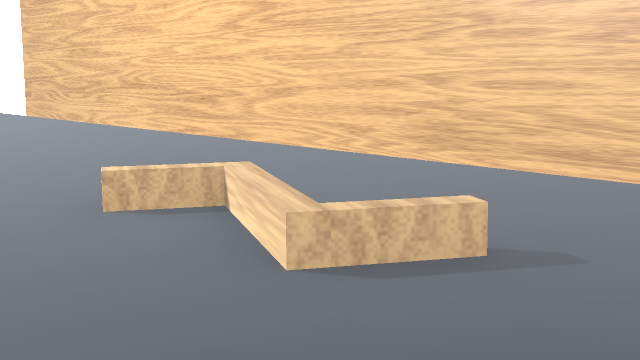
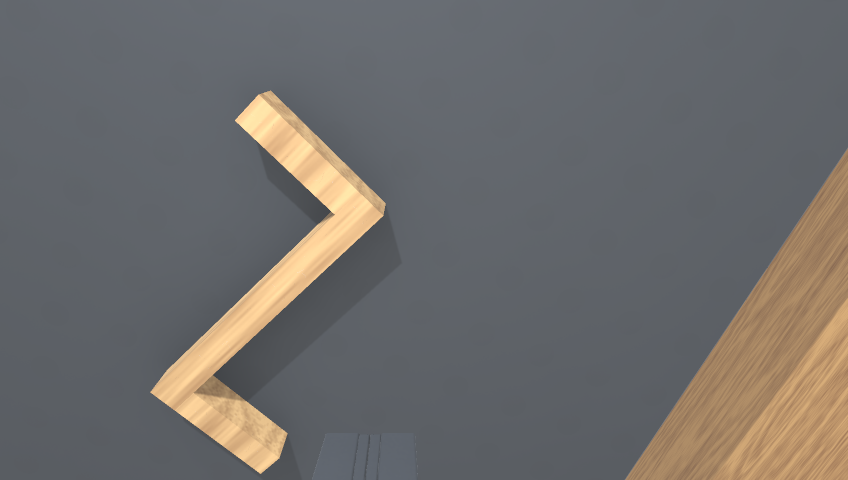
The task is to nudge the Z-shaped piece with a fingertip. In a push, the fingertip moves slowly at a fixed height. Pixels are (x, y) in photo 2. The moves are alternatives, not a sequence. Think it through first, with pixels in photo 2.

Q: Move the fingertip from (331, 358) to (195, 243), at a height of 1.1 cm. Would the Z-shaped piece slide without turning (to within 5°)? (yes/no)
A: Center of mass: (265, 300)
The line of the push goes through the center of mass.
That leaves almost no lever to turn it.
Answer: yes

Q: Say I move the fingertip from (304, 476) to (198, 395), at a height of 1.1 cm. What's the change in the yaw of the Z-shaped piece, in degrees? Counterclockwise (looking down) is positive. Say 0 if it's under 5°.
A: Center of mass: (265, 300)
Looking along the push, its line passes 6.2 cm left of the center of mass.
Pushing on the left turns it clockwise.
Answer: -24

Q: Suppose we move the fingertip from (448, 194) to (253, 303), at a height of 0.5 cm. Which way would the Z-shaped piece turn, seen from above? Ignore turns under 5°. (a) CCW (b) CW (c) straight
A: Center of mass: (265, 300)
The line of the push goes through the center of mass.
The fingertip meets that side 77° from head-on, so it slides along it, and the force ends up right of the center of mass.
That turns it counterclockwise.
Answer: a

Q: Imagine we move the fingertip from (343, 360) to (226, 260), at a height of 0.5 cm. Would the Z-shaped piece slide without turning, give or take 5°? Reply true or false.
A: Center of mass: (265, 300)
Looking along the push, its line passes 0.1 cm right of the center of mass.
That leaves almost no lever to turn it.
Answer: true

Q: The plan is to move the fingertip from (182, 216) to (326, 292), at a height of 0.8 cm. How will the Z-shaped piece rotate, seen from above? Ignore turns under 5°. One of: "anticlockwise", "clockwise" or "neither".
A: Center of mass: (265, 300)
Looking along the push, its line passes 1.8 cm left of the center of mass.
Pushing on the left turns it clockwise.
Answer: clockwise
